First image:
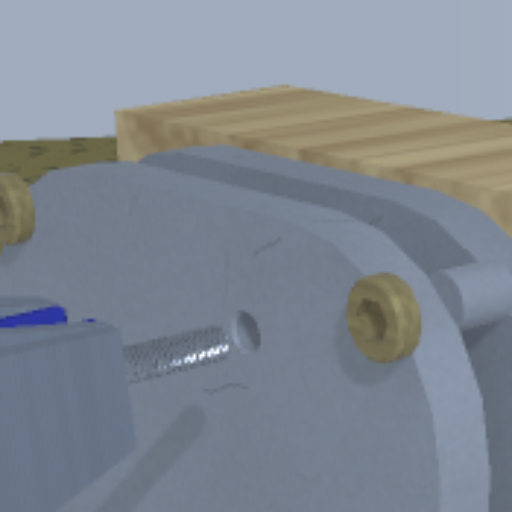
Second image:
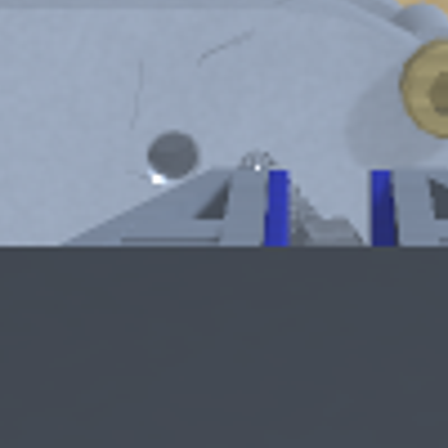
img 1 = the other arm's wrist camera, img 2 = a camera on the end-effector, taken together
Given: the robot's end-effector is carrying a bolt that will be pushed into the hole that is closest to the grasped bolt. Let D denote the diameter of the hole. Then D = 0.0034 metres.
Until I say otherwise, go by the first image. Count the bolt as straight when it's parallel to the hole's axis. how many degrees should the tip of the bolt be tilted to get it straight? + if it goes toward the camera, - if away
+9°

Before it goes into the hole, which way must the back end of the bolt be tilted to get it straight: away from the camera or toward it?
The back end must be tilted 9° away from the camera.

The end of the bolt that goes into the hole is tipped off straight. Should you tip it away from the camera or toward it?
toward

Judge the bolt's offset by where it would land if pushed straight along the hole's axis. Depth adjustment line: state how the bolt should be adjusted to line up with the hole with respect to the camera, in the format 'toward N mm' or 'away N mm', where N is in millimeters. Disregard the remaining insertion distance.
away 5.3 mm

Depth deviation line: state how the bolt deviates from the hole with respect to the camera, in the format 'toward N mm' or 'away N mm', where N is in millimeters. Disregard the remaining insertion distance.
toward 5.3 mm

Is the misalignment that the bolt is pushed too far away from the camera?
No
